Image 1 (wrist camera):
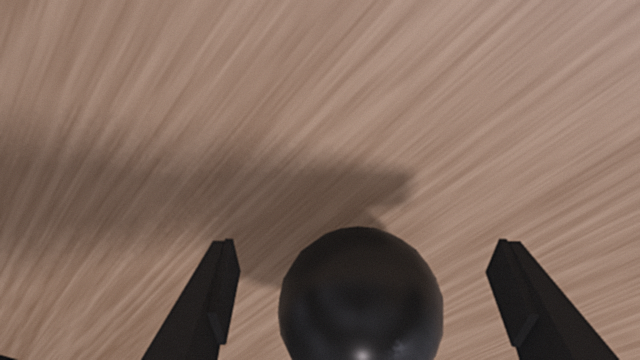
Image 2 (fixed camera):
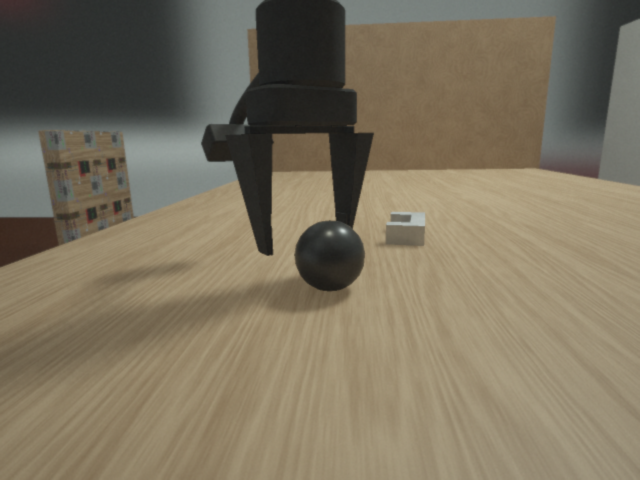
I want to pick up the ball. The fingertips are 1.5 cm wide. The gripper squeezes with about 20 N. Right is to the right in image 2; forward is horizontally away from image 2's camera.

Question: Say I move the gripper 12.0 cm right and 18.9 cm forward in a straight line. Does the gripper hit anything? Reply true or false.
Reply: false
